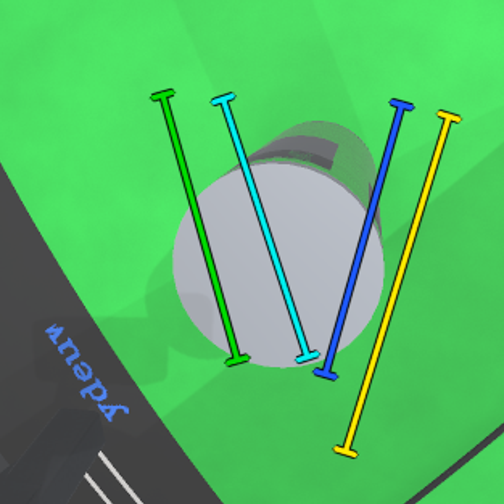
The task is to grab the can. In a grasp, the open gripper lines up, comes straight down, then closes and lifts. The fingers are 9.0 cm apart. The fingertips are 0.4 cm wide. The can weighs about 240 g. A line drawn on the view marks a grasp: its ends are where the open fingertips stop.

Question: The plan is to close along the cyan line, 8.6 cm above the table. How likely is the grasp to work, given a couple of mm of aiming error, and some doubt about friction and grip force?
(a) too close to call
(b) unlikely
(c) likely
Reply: c
